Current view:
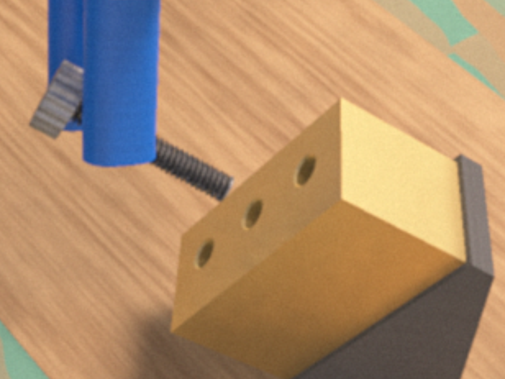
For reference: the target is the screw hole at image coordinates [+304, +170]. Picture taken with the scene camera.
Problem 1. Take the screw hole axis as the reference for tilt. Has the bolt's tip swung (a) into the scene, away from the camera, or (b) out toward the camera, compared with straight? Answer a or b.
b
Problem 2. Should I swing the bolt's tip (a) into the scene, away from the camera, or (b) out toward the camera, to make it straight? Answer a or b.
a
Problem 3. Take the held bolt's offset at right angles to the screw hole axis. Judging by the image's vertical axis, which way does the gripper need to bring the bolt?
Up
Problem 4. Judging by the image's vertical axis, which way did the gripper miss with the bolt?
Down
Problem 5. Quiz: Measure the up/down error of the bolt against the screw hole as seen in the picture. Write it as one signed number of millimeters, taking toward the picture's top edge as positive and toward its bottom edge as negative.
-14.0 mm
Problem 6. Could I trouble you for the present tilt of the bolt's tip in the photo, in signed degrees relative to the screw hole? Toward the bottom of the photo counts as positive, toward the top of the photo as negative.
+2°
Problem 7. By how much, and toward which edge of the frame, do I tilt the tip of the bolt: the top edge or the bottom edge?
2° toward the top edge
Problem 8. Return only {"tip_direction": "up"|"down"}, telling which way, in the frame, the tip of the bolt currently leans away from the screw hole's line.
{"tip_direction": "down"}
